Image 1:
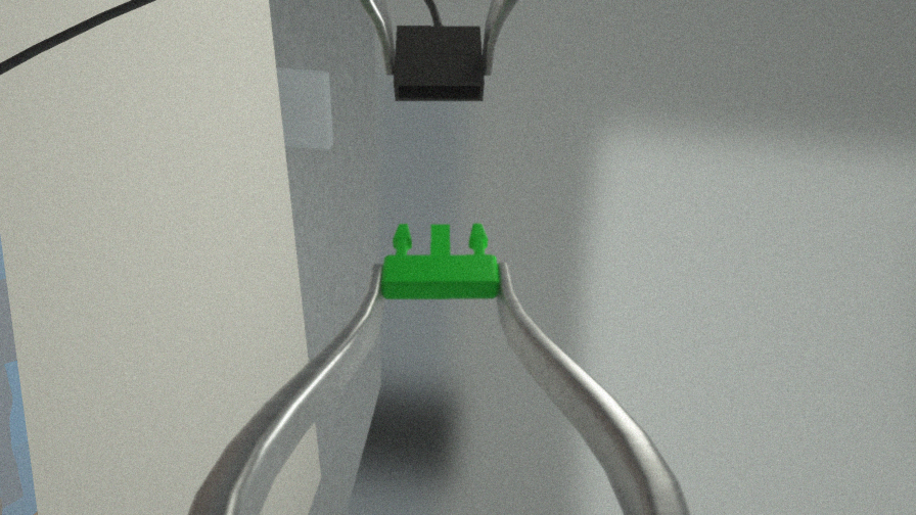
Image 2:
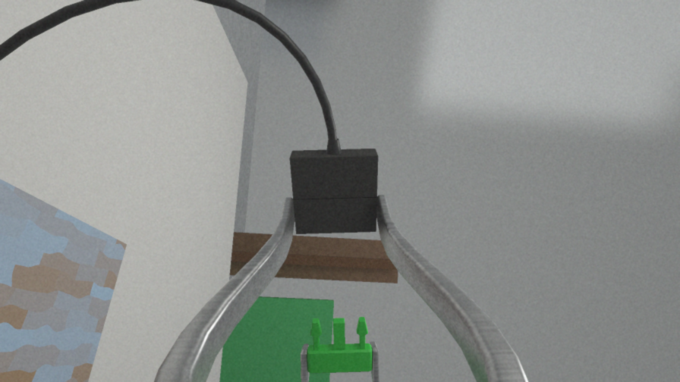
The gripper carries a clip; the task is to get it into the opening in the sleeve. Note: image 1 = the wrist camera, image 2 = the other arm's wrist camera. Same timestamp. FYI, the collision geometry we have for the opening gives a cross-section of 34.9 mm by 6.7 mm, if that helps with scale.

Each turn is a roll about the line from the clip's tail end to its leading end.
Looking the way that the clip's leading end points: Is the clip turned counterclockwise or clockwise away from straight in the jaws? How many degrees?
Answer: 0 degrees

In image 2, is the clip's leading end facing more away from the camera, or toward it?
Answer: Toward
